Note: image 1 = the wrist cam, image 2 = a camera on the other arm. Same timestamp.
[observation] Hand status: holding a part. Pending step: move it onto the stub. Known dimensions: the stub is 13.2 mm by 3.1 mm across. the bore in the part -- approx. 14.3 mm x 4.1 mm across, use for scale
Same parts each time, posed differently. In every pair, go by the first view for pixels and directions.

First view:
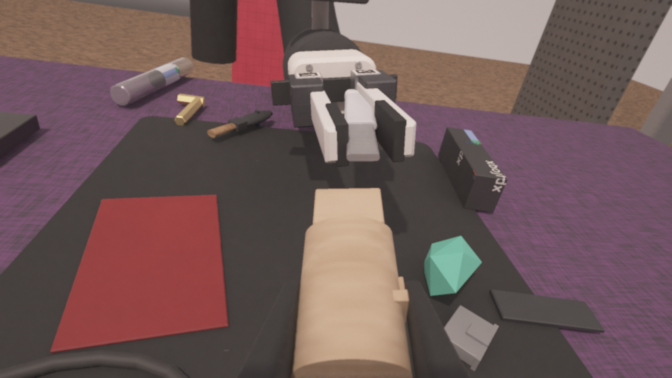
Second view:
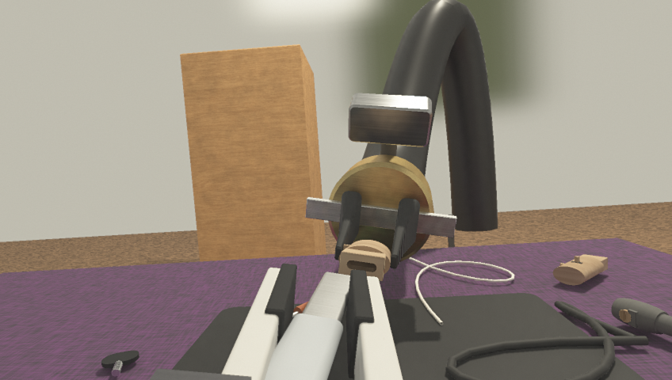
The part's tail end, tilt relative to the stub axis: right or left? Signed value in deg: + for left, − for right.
0
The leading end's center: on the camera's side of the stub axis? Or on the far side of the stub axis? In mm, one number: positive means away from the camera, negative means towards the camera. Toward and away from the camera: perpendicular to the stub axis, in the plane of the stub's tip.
+4
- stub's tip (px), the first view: (363, 157)
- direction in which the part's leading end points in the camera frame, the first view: [0.01, -0.63, 0.78]

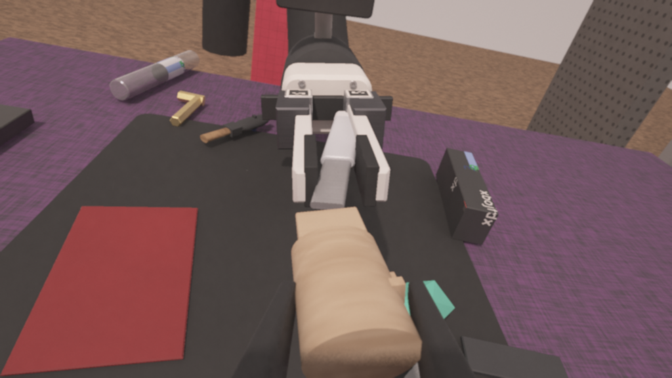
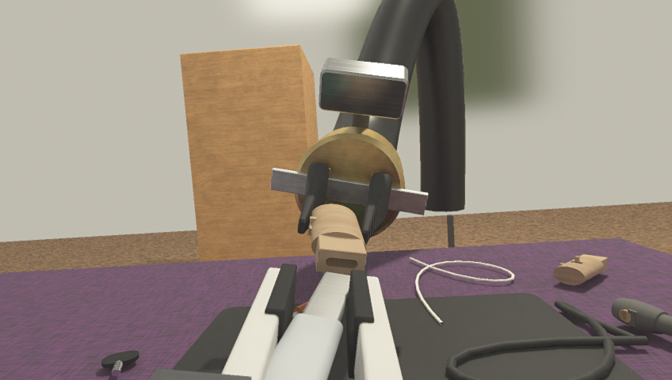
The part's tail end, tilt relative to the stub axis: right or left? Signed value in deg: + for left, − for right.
-13
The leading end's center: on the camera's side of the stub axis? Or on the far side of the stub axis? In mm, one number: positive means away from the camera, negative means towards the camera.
-1
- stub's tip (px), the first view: (327, 206)
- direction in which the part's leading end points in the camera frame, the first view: [-0.15, -0.40, 0.90]

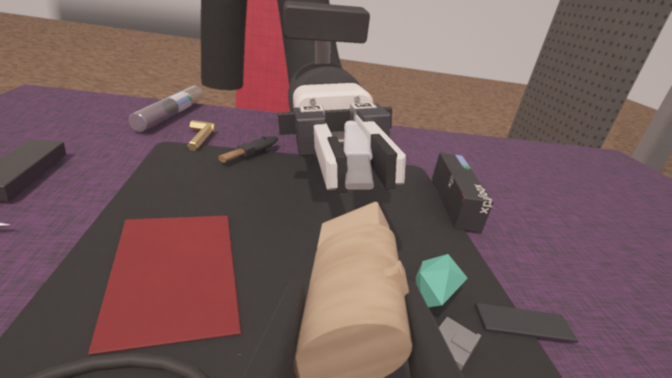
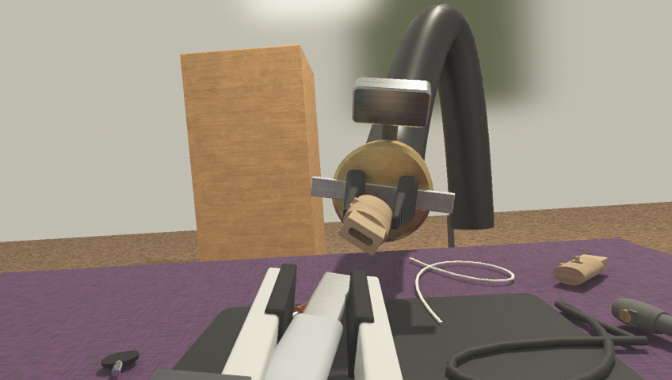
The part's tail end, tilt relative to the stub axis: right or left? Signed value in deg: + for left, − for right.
+2
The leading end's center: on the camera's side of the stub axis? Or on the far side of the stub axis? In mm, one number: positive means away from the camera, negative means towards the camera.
-5
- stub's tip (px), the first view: (359, 186)
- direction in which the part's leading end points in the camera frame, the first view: [0.06, -0.38, 0.92]

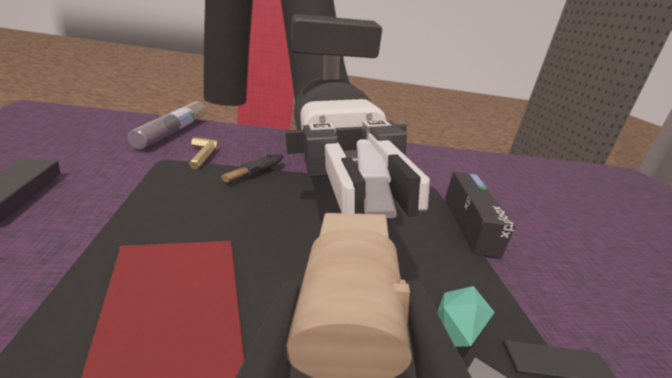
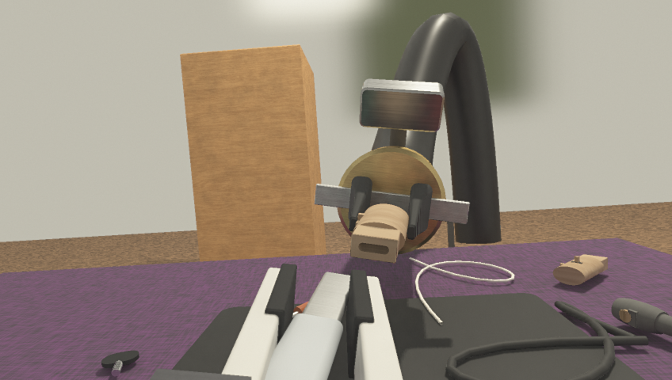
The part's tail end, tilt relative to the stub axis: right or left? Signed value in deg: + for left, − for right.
+2
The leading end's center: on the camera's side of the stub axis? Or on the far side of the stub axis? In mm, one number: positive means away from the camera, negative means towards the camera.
-7
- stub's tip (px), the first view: (380, 214)
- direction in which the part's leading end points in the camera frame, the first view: [0.07, -0.36, 0.93]

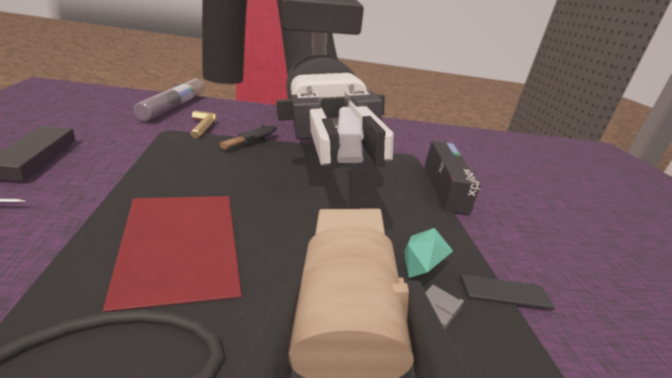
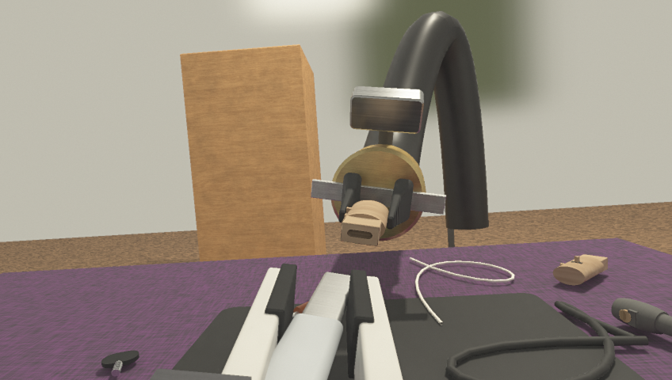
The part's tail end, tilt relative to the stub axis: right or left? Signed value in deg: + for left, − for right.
0
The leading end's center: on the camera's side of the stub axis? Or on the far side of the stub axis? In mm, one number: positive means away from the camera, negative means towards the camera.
0
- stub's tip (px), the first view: (350, 159)
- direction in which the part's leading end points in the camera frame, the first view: [0.03, -0.41, 0.91]
